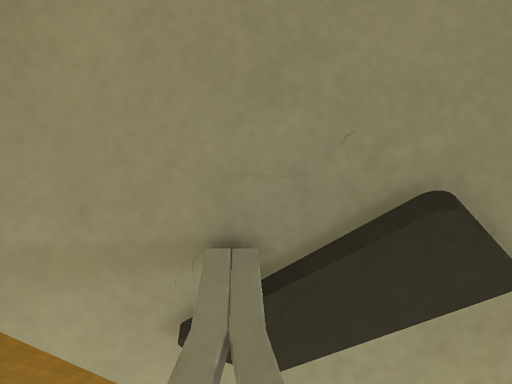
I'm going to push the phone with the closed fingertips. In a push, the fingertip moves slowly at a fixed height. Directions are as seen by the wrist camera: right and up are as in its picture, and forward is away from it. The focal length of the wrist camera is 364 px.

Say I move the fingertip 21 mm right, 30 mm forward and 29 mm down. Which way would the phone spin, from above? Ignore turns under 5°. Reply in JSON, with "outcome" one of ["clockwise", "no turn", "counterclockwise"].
{"outcome": "counterclockwise"}
